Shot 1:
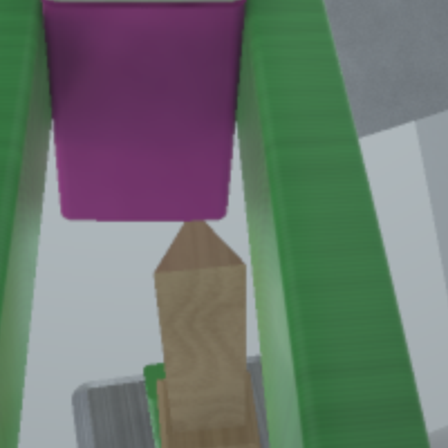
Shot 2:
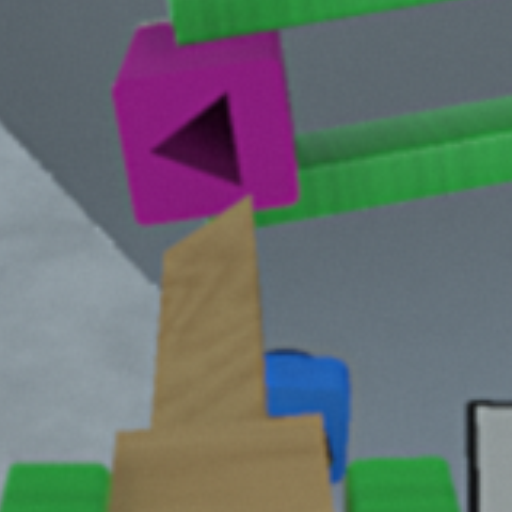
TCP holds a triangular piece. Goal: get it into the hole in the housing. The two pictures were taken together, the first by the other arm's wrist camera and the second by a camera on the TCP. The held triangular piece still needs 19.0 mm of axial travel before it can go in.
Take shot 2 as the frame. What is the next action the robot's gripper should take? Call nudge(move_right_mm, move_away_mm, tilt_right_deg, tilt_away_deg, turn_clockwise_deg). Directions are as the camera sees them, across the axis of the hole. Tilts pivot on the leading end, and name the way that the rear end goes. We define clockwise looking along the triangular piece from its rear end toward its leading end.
nudge(-3.4, -6.4, -2, -4, -3)
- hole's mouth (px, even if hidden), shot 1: [143, 152]
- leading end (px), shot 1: [197, 248]
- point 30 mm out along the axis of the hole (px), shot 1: [143, 279]
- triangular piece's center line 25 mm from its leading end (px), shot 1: [202, 337]
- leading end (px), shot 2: [225, 246]
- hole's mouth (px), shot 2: [206, 143]
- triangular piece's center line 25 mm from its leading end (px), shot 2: [226, 347]
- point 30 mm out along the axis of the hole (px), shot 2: [196, 221]
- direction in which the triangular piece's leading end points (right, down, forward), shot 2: [0.03, -0.31, 0.95]
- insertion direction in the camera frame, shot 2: [0.06, -0.25, 0.97]
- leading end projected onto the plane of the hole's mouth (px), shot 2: [228, 195]
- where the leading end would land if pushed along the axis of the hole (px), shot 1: [202, 162]
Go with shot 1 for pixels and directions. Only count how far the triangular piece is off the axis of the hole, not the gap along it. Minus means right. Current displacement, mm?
-7.1 mm
